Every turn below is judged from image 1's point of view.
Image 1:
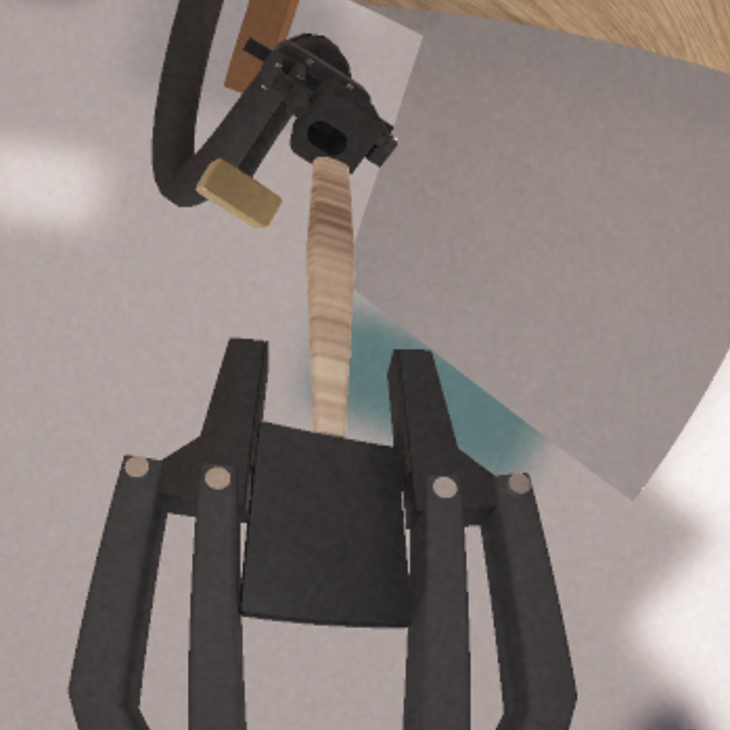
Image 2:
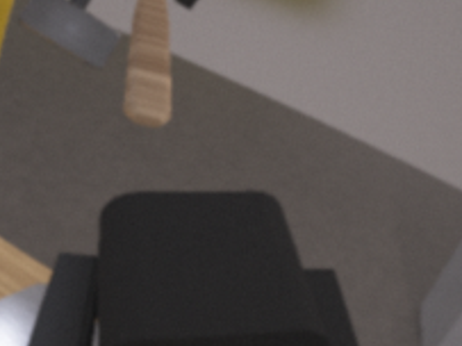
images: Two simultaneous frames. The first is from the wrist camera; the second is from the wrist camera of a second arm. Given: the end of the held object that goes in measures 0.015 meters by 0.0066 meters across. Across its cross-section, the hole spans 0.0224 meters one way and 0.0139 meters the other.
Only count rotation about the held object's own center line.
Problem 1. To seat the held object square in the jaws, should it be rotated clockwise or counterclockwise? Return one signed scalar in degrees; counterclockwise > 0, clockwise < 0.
15

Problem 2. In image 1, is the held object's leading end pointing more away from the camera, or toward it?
Away
